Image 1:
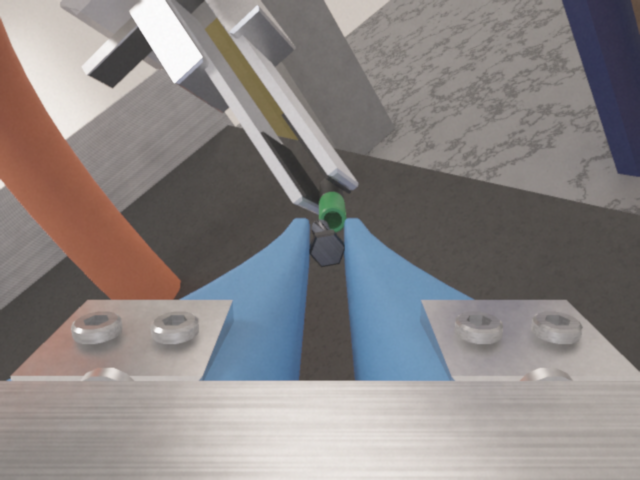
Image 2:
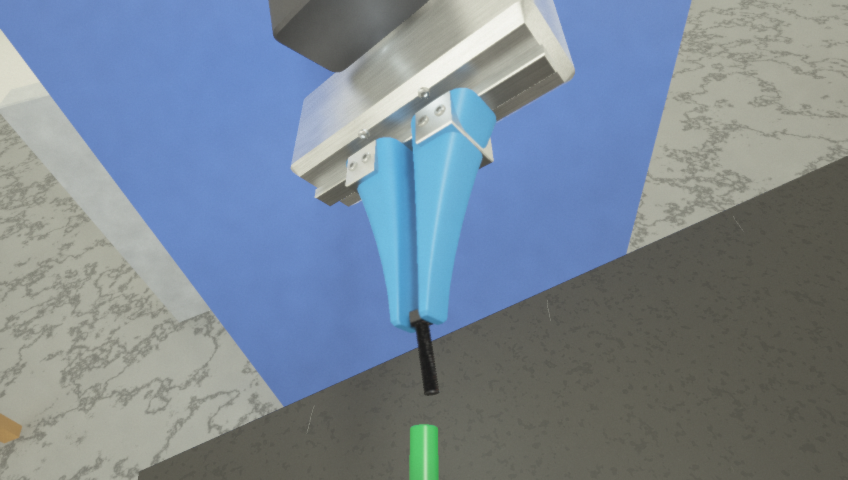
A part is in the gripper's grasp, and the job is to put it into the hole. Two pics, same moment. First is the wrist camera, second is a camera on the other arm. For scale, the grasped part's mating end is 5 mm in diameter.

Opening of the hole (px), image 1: [332, 220]
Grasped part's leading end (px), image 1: [320, 227]
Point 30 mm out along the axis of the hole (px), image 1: [334, 257]
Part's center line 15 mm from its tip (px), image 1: [323, 239]
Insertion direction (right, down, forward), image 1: [-0.01, -0.34, 0.94]
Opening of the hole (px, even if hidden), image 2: [423, 427]
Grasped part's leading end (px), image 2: [431, 393]
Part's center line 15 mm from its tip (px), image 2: [425, 346]
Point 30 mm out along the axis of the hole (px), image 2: [423, 333]
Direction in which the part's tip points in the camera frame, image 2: [0.14, 0.85, -0.51]
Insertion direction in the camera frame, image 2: [0.00, 0.83, -0.56]
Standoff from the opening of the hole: 9.1 mm
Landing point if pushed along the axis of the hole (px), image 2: [432, 425]
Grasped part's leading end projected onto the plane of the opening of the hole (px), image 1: [320, 217]
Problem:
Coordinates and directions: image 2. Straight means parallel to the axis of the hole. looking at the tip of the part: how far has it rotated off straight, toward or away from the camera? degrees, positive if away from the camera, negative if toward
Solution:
+3°
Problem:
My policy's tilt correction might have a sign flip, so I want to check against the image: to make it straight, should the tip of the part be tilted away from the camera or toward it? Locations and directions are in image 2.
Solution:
The tip should be tilted toward the camera.
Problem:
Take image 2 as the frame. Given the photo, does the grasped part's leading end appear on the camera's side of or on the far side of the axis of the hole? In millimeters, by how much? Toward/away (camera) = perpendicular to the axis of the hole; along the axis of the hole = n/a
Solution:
2.9 mm to the camera's side
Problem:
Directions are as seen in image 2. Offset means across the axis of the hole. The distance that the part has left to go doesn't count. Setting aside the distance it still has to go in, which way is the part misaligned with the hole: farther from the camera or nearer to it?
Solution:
Nearer
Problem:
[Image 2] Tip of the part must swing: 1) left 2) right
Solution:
1
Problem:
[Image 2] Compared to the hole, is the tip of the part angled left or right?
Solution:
Right.
